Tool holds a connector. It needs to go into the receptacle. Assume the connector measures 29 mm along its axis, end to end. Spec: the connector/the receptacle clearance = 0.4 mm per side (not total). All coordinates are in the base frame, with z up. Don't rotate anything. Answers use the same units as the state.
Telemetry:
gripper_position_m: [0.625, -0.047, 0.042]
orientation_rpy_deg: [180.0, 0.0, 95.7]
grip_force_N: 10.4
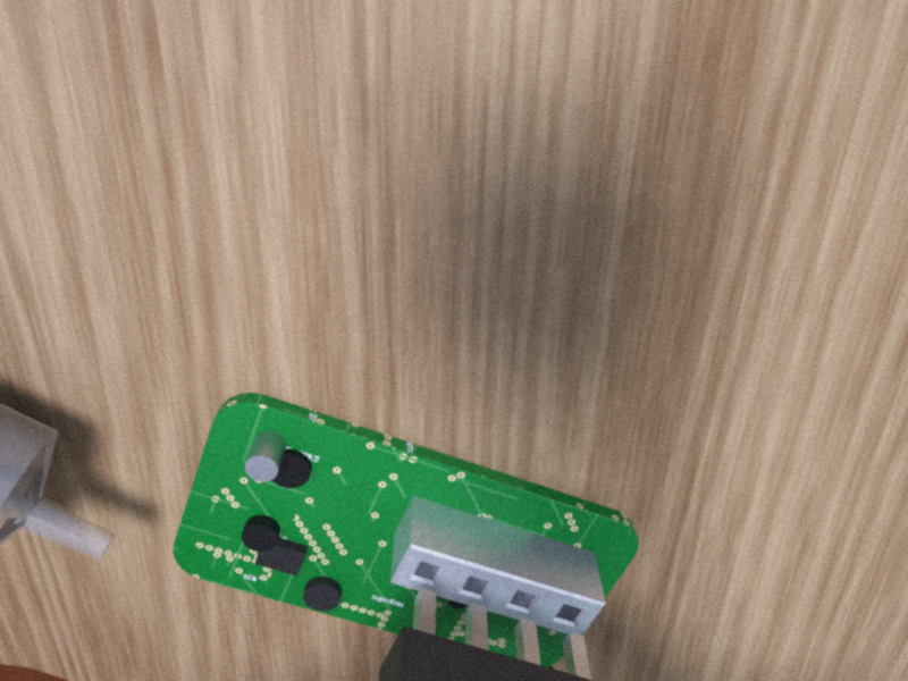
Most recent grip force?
10.4 N

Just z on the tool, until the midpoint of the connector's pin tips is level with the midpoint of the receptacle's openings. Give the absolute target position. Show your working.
Now at [0.625, -0.047, 0.042]
Move by [0.000, 0.000, -0.004]
x: 0.625 + 0.000 = 0.625
y: -0.047 + 0.000 = -0.047
z: 0.042 - 0.004 = 0.038
Answer: [0.625, -0.047, 0.038]
